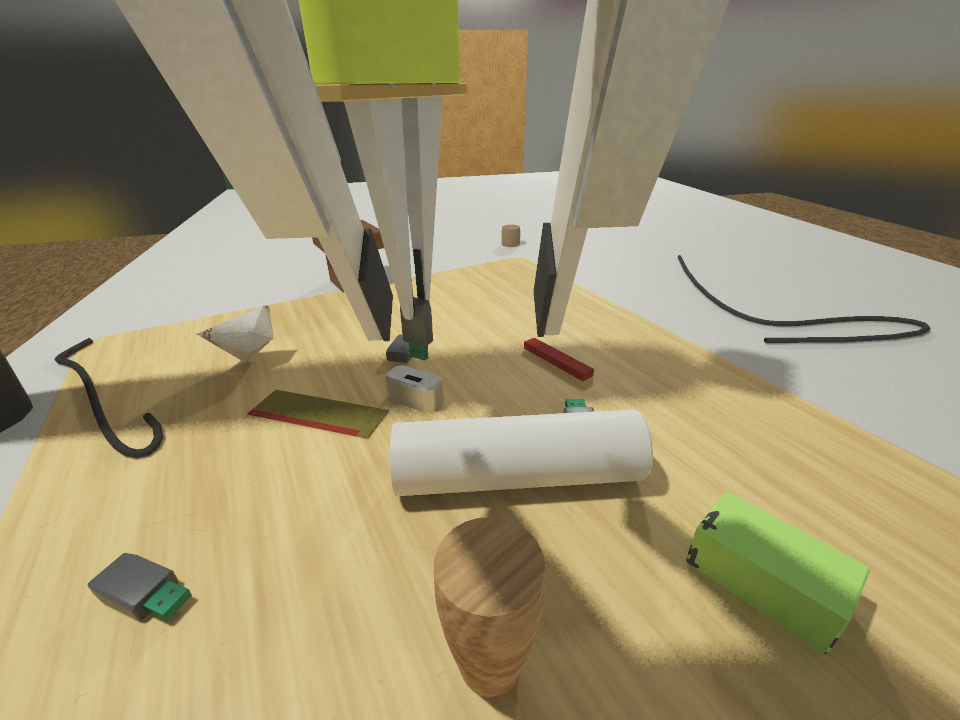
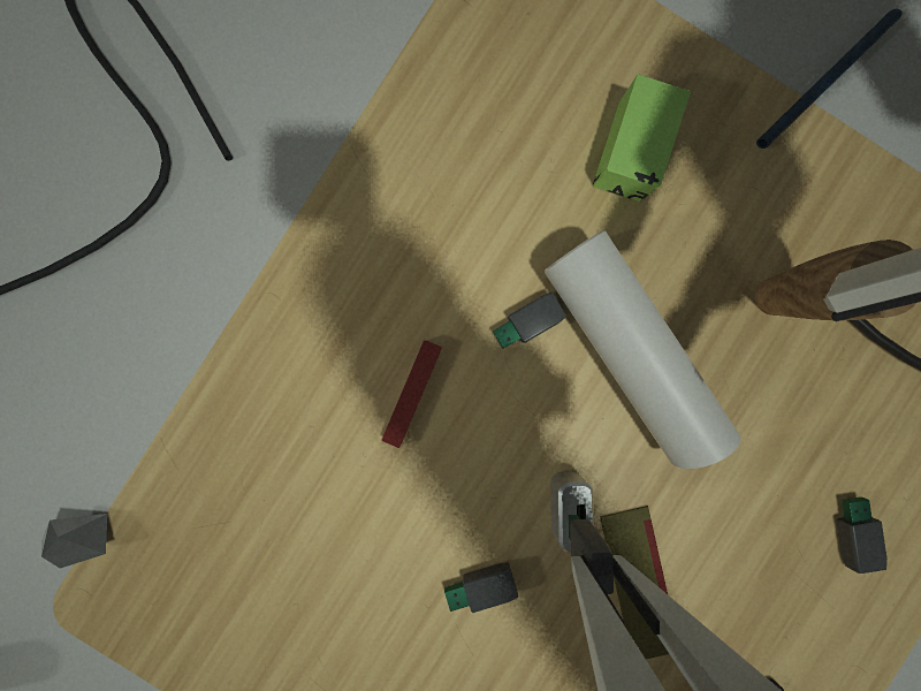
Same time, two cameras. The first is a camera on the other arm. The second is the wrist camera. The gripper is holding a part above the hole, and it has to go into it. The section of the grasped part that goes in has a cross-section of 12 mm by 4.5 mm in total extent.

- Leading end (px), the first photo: [419, 357]
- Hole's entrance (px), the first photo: [413, 378]
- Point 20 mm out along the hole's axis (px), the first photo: [410, 352]
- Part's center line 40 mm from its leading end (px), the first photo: [415, 301]
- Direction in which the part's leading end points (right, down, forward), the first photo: [0.00, 0.86, 0.51]
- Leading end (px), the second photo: [572, 526]
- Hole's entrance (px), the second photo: [581, 516]
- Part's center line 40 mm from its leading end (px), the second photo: [602, 572]
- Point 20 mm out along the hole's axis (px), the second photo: [594, 534]
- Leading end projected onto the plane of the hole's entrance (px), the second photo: [566, 515]
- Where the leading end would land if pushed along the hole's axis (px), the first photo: [420, 372]
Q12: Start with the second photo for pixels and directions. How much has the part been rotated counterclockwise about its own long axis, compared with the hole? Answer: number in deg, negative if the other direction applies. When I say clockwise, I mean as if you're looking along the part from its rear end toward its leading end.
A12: 0.0
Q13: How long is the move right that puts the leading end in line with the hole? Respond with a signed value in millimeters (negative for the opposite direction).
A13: +8
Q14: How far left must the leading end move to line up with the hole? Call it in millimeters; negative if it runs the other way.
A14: -8
